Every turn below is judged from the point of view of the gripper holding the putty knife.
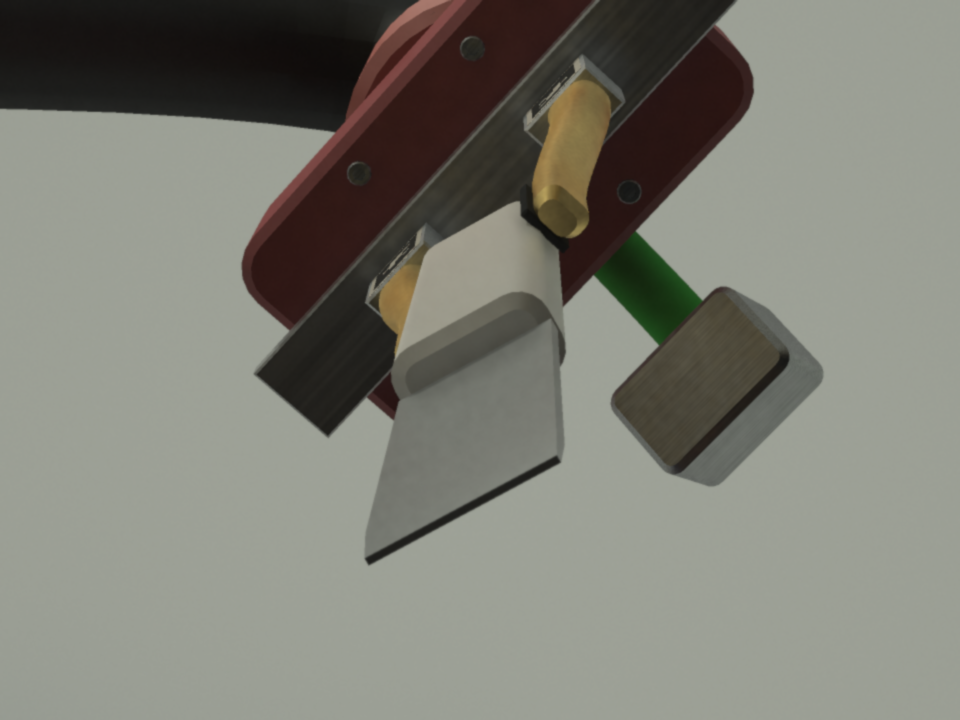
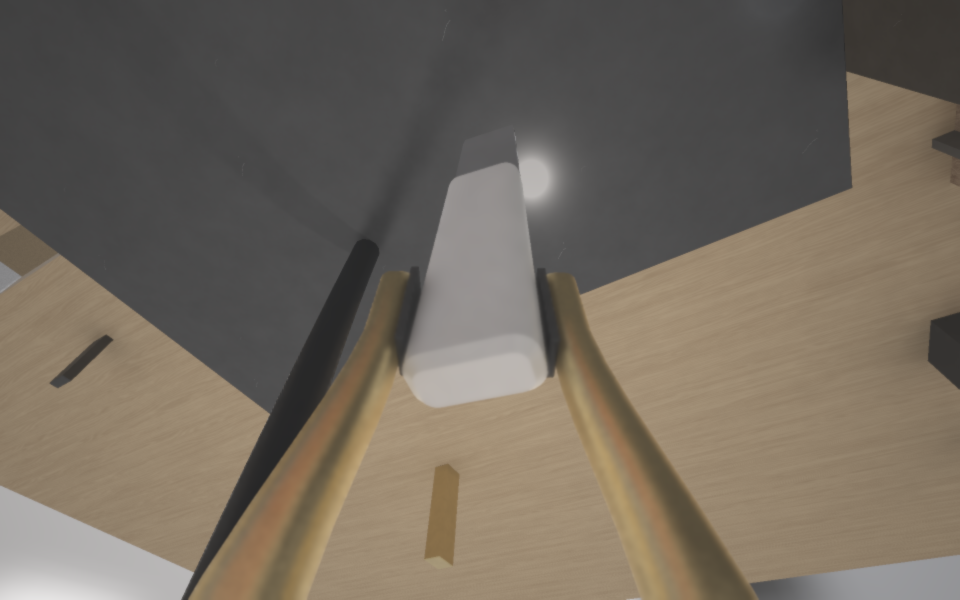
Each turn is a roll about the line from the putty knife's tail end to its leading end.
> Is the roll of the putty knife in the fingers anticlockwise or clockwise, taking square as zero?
Anticlockwise

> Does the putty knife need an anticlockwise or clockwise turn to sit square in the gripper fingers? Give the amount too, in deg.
18° clockwise
